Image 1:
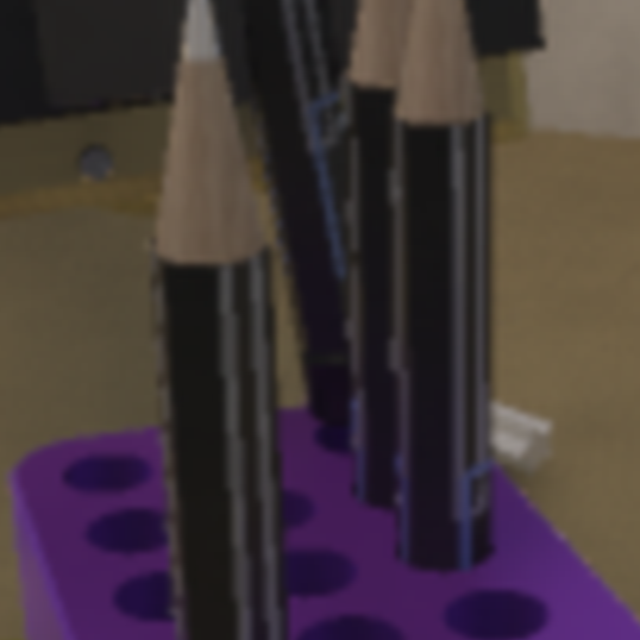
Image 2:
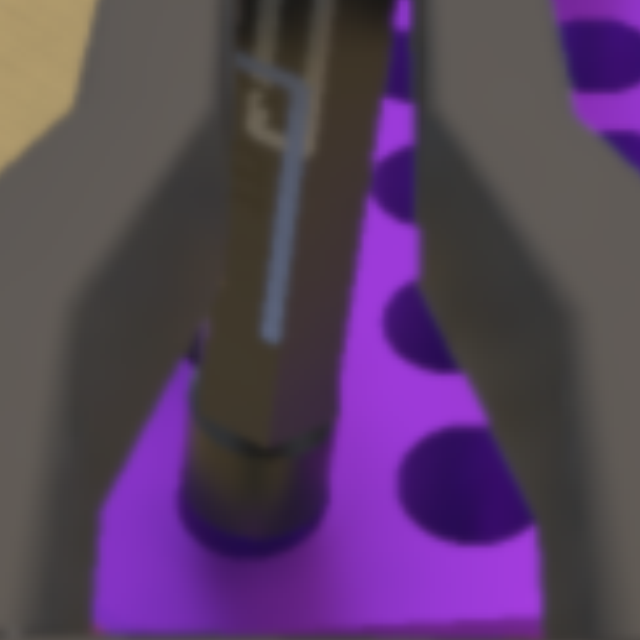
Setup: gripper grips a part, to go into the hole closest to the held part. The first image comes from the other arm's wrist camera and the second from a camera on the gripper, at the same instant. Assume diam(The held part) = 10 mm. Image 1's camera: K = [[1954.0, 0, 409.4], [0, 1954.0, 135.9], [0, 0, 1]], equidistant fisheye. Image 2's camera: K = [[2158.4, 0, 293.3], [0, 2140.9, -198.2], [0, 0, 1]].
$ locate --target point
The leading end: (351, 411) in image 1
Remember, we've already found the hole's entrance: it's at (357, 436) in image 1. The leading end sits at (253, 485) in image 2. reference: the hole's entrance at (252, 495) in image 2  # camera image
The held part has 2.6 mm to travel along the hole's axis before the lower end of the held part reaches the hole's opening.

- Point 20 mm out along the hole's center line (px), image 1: (352, 276)
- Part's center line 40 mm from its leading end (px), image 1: (292, 88)
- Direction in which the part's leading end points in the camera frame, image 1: [0.15, 0.94, 0.31]
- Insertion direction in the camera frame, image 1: [0.01, 0.96, 0.28]
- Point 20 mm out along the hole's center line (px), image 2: (233, 283)
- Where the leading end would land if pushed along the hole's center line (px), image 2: (255, 511)
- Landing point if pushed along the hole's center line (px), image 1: (352, 431)

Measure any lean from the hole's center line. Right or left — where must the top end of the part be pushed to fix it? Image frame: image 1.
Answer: It must be pushed to the right.

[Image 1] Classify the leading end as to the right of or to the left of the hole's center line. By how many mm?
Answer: Left, 0.6 mm

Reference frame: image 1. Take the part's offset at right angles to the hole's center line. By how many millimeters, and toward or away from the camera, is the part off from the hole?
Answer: 1.3 mm away from the camera.

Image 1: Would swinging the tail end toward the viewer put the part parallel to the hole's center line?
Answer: No

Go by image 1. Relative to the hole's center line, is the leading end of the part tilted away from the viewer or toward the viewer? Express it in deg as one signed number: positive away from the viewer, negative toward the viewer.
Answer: 2.0

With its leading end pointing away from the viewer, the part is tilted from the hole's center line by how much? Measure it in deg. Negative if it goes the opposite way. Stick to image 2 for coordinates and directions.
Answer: 1.0
